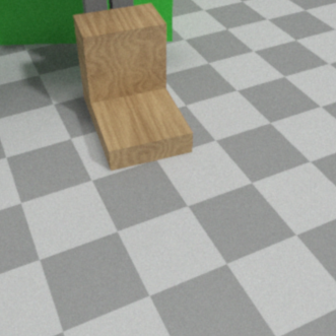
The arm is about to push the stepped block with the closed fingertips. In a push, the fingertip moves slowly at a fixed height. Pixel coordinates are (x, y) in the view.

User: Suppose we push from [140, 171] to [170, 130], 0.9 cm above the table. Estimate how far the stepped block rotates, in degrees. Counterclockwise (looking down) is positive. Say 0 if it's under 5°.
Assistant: 13
